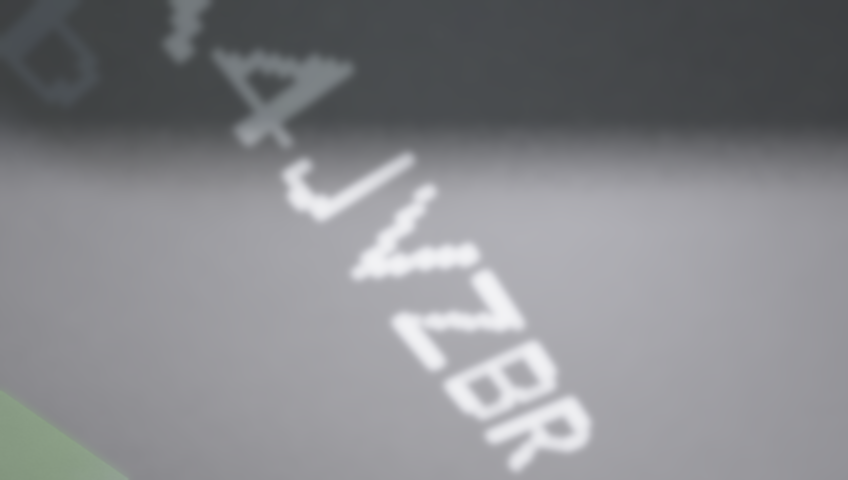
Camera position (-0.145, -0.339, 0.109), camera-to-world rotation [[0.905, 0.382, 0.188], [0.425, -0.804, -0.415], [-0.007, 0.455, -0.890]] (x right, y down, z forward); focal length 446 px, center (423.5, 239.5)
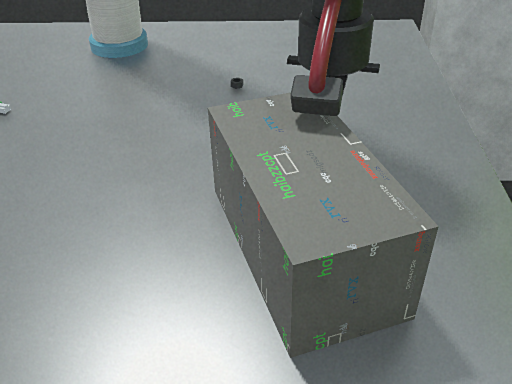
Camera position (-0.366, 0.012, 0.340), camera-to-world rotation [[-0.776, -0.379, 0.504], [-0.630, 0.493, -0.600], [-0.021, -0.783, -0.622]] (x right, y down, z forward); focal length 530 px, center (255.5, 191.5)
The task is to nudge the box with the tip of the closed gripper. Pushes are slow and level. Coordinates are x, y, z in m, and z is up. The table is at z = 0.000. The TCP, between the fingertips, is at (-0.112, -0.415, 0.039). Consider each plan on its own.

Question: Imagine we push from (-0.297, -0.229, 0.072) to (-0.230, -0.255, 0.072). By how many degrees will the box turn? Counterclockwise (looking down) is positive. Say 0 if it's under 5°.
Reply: 0

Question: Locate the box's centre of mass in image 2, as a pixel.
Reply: (302, 205)

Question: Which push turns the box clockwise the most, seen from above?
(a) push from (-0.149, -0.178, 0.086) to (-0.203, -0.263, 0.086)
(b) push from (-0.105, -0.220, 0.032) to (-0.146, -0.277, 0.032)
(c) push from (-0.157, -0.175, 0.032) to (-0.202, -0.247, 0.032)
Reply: (b)
